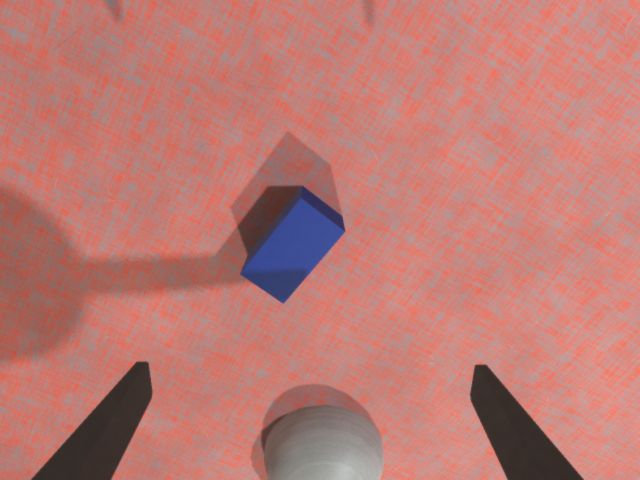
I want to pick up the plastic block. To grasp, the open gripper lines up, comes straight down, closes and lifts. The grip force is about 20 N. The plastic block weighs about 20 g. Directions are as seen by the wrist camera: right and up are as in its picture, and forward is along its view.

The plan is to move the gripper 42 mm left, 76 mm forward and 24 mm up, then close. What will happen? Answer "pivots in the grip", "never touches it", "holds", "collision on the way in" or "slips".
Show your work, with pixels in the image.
Open fingertips: [121, 272] and [322, 274]
Their height above the table: 14 mm
Way in: clear.
The fingers overlap it by 9 mm from their tips.
They meet a corner or a slope.
That's too steep for friction to hold.
Answer: slips
